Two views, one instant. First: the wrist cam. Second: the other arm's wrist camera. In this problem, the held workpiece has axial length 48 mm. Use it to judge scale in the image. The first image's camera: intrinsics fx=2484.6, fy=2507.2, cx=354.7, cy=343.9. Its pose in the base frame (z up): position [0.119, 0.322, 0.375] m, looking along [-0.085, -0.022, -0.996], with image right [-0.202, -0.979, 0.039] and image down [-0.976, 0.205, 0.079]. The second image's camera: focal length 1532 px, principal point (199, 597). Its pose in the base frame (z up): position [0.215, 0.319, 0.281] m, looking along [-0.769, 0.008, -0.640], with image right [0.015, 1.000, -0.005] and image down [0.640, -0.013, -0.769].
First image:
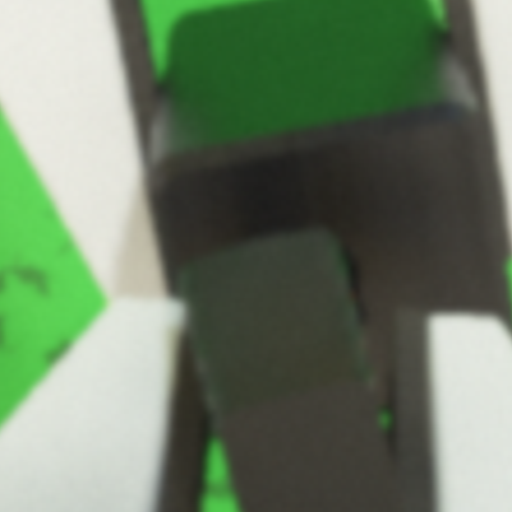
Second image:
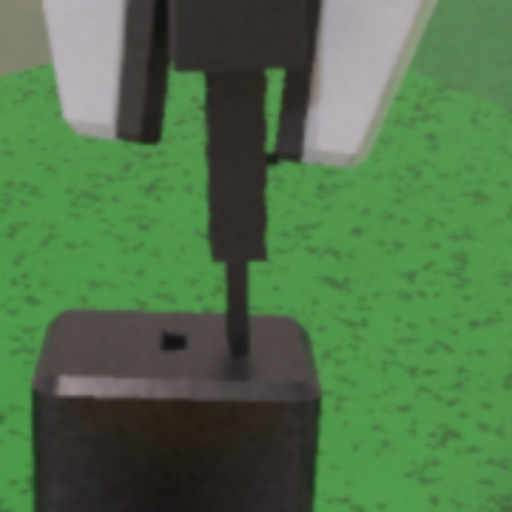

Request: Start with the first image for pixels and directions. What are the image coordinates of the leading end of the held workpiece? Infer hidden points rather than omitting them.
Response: (260, 272)
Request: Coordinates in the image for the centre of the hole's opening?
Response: (344, 289)
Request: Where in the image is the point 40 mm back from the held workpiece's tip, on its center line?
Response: (306, 455)
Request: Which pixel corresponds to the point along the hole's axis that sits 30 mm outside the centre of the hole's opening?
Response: (366, 453)
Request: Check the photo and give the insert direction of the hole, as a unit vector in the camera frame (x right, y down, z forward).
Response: [-0.04, -0.30, 0.95]
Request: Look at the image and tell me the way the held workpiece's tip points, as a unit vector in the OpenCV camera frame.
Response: [-0.09, -0.24, 0.97]
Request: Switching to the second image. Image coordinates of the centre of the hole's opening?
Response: (174, 340)
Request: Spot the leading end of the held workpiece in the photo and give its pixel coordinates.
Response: (238, 347)
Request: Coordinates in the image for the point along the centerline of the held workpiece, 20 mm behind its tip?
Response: (234, 80)
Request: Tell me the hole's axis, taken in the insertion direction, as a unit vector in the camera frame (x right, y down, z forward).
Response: [-0.03, 0.89, 0.45]
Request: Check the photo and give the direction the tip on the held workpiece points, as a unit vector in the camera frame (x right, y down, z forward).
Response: [0.03, 0.87, 0.50]
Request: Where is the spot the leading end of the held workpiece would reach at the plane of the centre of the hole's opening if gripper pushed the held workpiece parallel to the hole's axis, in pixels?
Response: (238, 351)
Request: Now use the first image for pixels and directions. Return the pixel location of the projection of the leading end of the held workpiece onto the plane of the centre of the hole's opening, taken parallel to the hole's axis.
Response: (260, 270)
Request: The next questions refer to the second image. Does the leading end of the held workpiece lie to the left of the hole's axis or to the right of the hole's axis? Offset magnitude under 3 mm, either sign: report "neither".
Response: right
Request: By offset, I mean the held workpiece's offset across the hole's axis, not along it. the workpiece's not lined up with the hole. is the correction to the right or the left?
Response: to the left
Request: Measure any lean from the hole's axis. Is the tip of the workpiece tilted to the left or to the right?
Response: The tip is tilted to the right.
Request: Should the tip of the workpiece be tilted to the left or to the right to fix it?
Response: The tip should be tilted to the left.
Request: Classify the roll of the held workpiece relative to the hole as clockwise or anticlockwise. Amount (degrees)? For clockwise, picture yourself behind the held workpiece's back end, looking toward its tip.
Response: anticlockwise, 3°
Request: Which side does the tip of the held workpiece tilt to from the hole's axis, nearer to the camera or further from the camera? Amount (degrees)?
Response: further, 3°
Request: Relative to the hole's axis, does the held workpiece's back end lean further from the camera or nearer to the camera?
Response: nearer
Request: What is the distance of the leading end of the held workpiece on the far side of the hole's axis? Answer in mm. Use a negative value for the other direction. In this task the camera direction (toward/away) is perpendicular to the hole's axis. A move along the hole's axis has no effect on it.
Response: -2.1
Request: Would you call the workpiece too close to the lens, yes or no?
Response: Yes
